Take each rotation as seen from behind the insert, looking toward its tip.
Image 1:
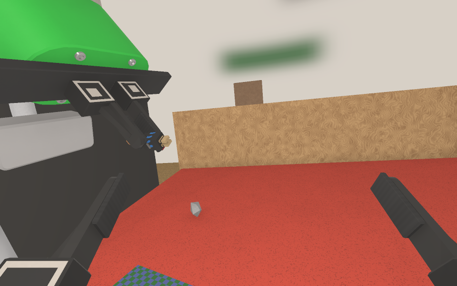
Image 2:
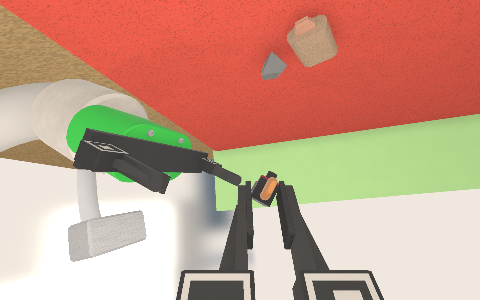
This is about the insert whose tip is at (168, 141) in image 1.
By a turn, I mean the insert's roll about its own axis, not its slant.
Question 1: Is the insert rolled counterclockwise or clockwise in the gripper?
Clockwise

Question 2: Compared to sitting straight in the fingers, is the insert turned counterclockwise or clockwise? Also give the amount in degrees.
29° clockwise
